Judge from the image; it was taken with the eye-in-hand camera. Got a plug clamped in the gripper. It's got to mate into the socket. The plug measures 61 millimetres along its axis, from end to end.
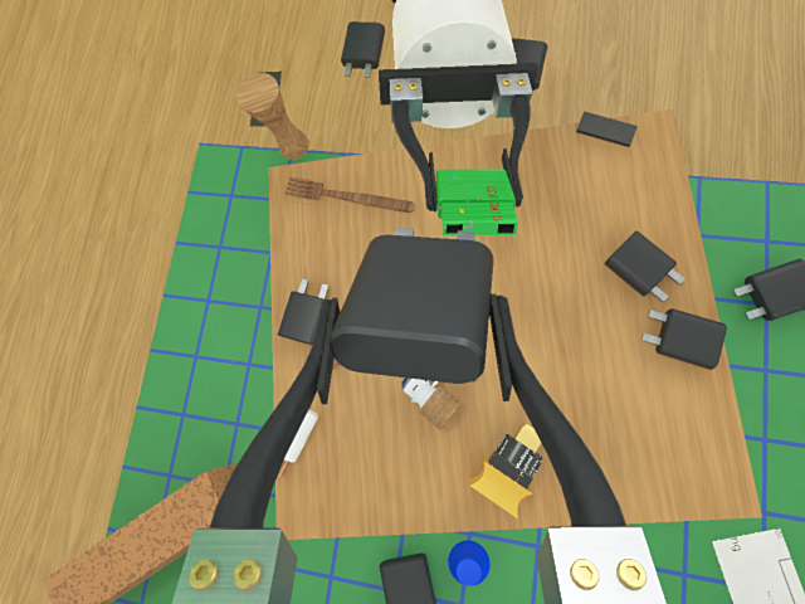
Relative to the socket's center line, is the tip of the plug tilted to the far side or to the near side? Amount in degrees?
2.0° to the far side
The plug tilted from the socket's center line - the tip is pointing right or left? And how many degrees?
9.7° right
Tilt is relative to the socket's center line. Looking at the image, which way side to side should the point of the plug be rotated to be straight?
Left
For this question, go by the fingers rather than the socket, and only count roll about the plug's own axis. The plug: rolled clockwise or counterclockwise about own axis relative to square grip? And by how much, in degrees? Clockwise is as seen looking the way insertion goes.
0.0°
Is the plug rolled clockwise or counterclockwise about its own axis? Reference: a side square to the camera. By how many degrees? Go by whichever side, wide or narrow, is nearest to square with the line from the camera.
12.0° counterclockwise
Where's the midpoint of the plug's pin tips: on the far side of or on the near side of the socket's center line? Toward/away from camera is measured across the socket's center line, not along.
Near side
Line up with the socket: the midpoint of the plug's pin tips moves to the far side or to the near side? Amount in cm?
2.09 cm to the far side
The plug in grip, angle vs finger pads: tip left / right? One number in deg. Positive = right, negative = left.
+9.8
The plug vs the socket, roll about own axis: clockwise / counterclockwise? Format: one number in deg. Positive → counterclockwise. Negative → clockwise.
+1.9
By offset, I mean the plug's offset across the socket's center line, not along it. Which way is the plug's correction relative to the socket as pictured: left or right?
Right
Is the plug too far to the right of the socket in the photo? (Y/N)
N
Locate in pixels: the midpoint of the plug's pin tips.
[435, 233]
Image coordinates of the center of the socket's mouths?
[480, 228]
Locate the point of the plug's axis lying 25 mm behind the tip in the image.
[425, 275]
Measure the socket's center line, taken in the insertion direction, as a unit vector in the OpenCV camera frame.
[0.01, -0.66, 0.75]
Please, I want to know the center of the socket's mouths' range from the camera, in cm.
21.4 cm
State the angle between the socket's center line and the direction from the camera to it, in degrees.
33.6
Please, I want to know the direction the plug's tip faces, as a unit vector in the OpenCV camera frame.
[0.19, -0.65, 0.74]
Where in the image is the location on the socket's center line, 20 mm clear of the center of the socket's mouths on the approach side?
[485, 256]
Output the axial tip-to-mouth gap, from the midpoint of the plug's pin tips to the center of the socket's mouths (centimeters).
3.02
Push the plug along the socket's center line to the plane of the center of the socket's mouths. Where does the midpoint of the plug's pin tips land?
[433, 192]
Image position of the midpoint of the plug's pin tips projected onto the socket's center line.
[488, 272]
